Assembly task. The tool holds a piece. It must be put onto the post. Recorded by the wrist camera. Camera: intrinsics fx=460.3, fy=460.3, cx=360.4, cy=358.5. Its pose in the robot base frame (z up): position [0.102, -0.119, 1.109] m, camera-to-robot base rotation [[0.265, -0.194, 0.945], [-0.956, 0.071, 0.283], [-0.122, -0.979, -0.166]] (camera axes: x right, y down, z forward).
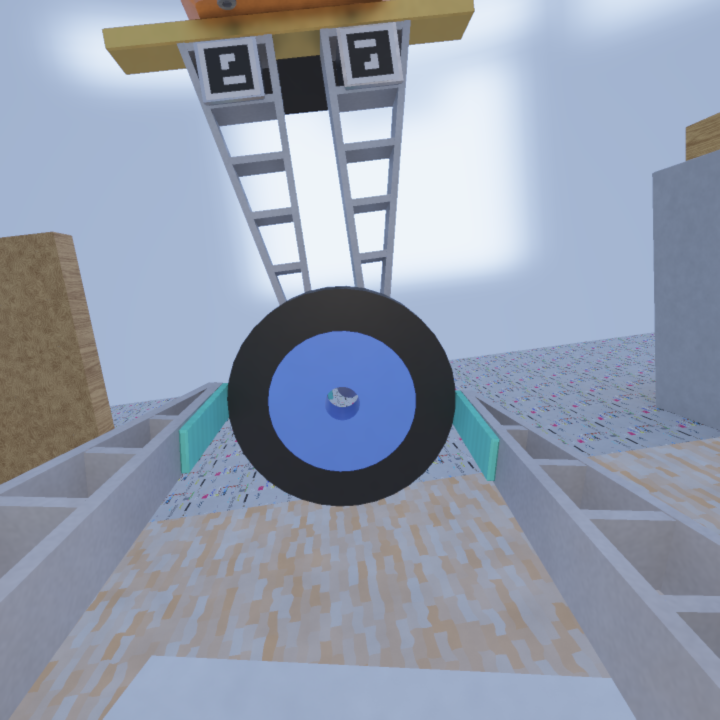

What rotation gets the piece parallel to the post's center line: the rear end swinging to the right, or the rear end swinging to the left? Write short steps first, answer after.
Leading end at [342, 391]
10 mm back along its center line: [342, 404]
If it were straight, that would be at [344, 404]
The difference has a component of 2.0 px to the left
At about 4.17 px/mm, that's 2.0 / 4.17 = 0.5 mm
Its rear end leans asin(0.5 / 10) = 3° that way, so its leading end points to the right
Final answer: Right
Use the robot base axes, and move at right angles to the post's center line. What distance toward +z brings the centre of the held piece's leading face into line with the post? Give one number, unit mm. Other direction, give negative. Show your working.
Move to the right ≈ 1.9 mm, along [0.33, -0.94, 0.02]
Move away from the viewer ≈ -0.2 mm, along [0.08, 0.00, -1.00]
z: 1.9 × 0.02 + -0.2 × -1.0 = 0.2 mm
Final answer: +0.2
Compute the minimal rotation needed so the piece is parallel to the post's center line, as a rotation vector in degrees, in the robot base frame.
[0, 0, 3]
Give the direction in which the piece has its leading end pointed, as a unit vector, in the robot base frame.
[0.96, 0.29, 0.07]
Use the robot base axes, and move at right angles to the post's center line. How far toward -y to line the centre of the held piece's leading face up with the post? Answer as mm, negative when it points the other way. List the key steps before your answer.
Move to the right ≈ 1.9 mm, along [0.33, -0.94, 0.02]
Move away from the viewer ≈ -0.2 mm, along [0.08, 0.00, -1.00]
y: 1.9 × -0.94 + -0.2 × 0.0 = -1.8 mm
Final answer: +1.8
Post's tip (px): [349, 386]
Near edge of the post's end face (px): [347, 375]
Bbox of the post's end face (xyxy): [337, 374, 360, 397]
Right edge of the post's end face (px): [360, 384]
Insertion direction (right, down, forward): [-0.08, -0.23, 0.97]
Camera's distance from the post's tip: 12.4 cm
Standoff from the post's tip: 3.2 mm
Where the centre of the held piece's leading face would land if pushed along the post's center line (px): [342, 388]
